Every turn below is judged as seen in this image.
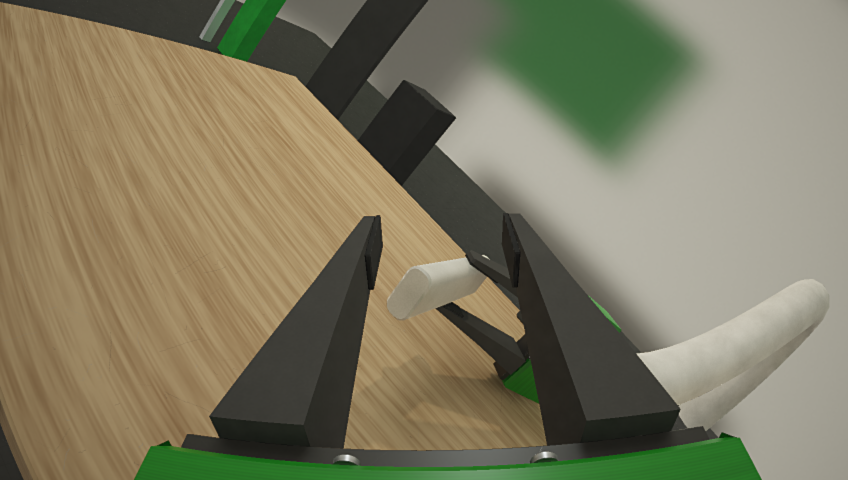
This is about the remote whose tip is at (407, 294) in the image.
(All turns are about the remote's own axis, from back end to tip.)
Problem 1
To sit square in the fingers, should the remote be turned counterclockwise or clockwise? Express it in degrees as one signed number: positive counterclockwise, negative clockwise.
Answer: -6
